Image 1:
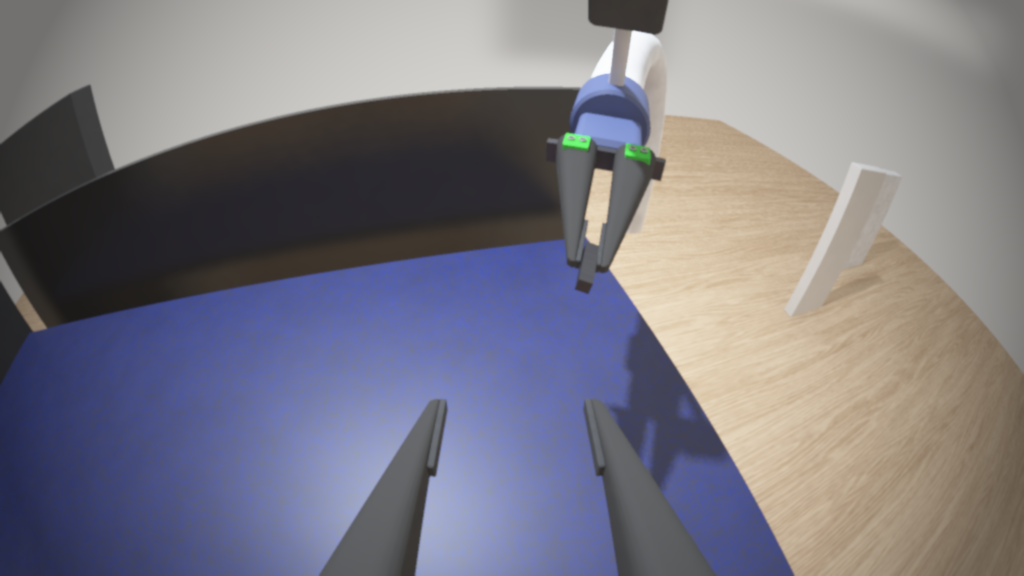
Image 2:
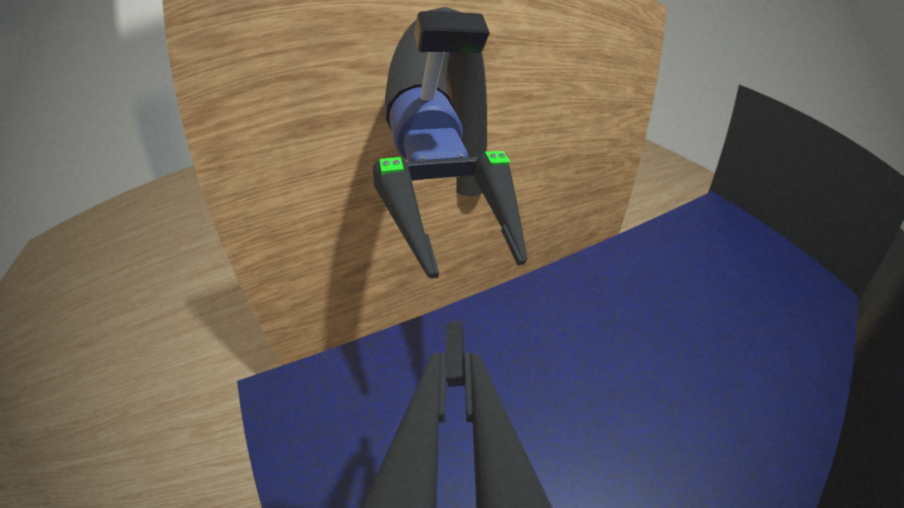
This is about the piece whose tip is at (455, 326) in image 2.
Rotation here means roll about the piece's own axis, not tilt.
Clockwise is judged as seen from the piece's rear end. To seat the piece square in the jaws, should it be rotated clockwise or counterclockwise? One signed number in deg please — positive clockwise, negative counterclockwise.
+10
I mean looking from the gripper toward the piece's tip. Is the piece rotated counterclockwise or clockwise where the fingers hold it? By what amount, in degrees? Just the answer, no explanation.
counterclockwise, 10°
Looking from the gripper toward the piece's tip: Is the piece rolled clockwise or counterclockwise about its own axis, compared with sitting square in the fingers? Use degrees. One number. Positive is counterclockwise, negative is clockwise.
+10
